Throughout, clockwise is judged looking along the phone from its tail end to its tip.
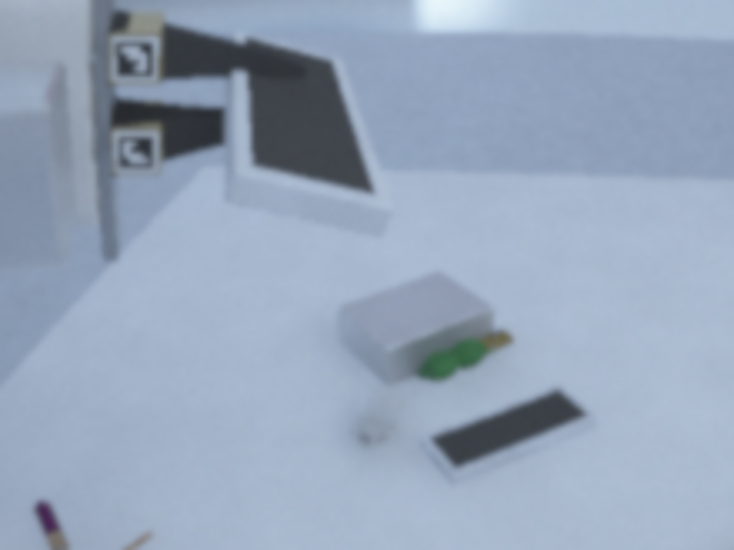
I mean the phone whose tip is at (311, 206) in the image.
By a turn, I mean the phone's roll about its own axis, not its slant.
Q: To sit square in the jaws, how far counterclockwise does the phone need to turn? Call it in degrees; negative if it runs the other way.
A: -14
